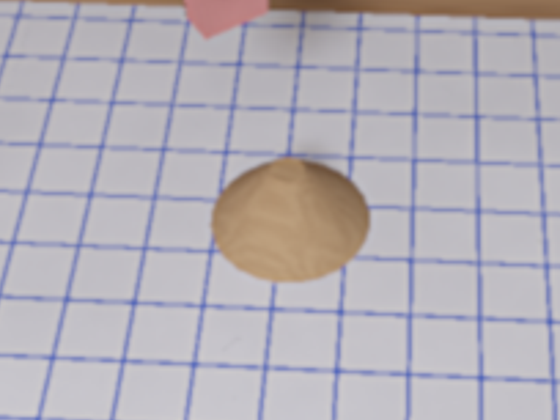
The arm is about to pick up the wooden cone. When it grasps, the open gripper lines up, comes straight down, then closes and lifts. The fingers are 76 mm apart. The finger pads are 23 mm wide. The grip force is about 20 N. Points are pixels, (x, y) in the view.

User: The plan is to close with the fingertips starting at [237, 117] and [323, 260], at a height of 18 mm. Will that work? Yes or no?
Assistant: No
